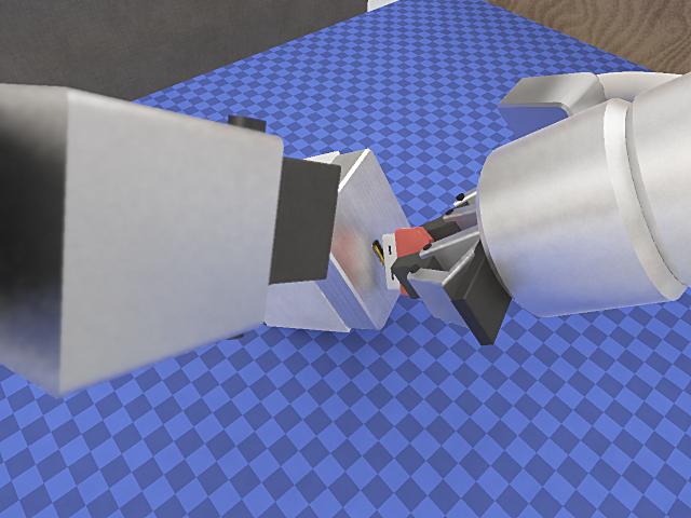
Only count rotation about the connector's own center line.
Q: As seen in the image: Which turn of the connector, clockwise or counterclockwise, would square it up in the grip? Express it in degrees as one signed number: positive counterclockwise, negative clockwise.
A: 30
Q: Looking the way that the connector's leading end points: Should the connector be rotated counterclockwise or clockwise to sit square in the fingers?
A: Counterclockwise
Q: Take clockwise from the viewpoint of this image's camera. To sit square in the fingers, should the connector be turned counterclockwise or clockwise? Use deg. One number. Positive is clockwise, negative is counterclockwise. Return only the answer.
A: -30
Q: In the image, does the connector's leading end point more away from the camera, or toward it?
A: Away
